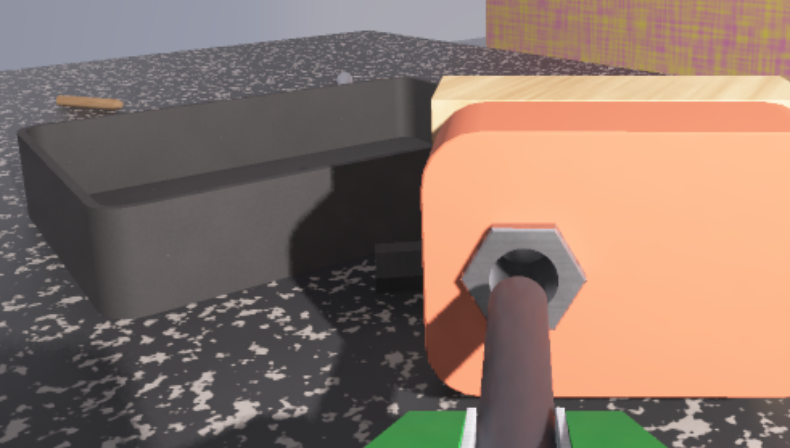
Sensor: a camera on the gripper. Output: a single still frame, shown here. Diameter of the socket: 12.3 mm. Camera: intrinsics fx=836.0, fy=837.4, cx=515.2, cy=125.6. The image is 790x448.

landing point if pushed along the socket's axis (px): [517, 280]
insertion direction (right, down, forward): [0.00, -0.24, 0.97]
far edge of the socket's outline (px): [524, 313]
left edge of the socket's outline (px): [489, 281]
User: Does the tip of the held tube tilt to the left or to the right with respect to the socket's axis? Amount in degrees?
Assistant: right, 0.3°
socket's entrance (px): [523, 281]
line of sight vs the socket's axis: 24.2°
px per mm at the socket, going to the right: 5.7
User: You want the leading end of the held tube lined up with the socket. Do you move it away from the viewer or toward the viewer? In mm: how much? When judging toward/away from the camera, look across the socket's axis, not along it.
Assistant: away, 0.1 mm
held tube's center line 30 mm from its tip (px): [516, 406]
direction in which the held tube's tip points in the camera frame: [0.01, -0.24, 0.97]
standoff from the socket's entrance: 9.1 mm
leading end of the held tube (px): [517, 303]
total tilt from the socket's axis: 0.4°
